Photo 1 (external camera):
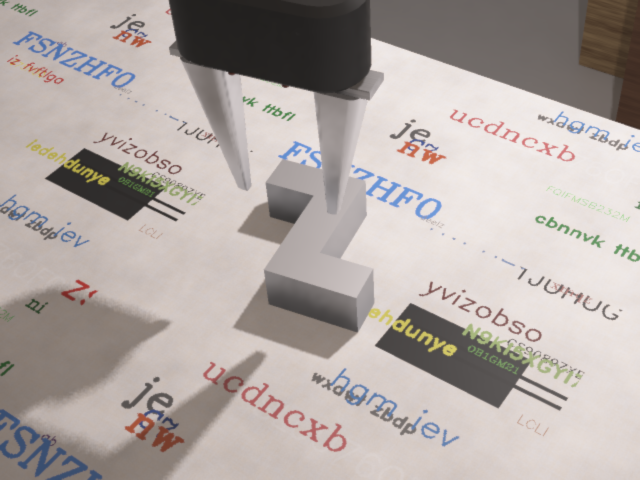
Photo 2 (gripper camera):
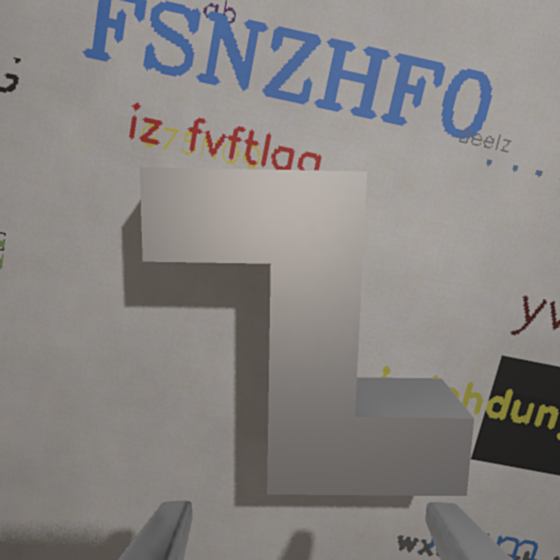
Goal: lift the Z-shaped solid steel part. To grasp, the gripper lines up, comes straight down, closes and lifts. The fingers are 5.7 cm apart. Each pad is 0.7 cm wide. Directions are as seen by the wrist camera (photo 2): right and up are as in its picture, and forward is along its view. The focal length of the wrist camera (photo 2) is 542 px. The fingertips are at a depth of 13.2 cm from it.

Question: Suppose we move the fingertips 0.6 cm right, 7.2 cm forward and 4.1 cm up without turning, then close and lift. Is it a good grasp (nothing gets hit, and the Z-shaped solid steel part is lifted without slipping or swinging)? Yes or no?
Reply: Yes

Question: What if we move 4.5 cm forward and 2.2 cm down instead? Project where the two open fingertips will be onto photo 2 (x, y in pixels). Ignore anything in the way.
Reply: [214, 520] and [388, 521]

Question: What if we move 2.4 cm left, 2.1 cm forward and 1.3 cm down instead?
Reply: [118, 524] and [320, 525]

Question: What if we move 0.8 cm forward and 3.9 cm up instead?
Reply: [197, 347] and [417, 349]

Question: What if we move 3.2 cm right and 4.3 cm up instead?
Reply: [322, 336] and [554, 338]

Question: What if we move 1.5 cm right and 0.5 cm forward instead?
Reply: [256, 503] and [481, 504]

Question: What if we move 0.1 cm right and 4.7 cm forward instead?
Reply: [218, 452] and [390, 453]

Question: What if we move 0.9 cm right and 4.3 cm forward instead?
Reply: [241, 454] and [417, 456]
